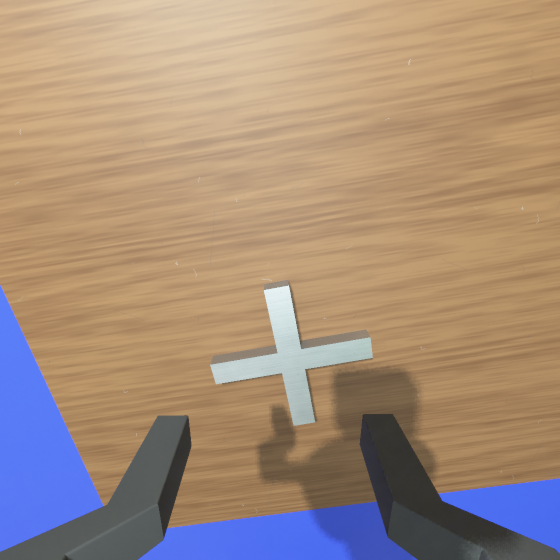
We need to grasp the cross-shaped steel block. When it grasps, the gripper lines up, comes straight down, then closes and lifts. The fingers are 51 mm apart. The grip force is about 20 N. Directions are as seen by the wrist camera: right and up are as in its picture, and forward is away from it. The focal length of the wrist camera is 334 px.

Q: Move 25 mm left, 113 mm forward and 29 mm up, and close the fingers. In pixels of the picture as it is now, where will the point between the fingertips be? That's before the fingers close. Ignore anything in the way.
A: (238, 304)

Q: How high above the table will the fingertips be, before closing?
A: 4 mm

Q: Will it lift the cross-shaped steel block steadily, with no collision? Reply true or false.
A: false
